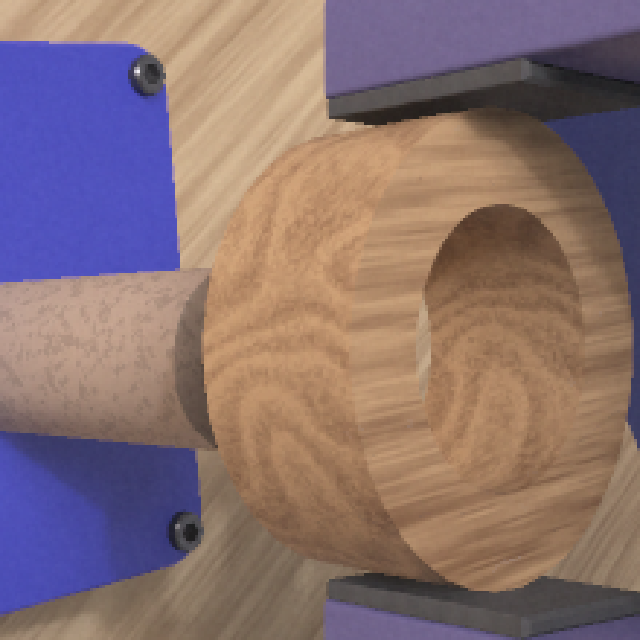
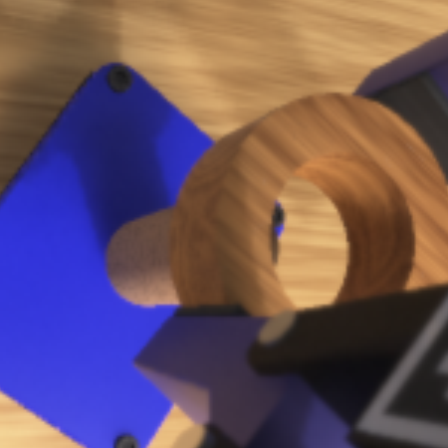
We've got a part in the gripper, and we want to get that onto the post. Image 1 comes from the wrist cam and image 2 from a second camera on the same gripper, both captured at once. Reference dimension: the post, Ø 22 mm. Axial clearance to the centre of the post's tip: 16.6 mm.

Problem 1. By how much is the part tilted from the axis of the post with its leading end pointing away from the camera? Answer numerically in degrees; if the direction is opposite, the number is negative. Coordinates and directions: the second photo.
0

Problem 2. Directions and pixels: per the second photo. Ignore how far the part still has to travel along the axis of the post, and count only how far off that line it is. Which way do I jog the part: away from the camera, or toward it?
toward

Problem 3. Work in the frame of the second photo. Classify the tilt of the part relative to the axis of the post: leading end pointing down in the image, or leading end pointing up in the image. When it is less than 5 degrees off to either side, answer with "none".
none
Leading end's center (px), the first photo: (351, 349)
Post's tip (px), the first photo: (240, 359)
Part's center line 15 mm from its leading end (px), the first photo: (494, 349)
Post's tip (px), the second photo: (230, 245)
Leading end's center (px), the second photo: (284, 251)
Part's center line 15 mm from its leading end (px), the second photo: (341, 241)
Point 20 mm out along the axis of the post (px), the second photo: (290, 233)
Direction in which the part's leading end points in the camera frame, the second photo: [-0.35, -0.01, 0.94]
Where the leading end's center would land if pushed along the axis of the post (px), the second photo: (235, 258)
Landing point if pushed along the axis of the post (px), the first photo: (225, 349)
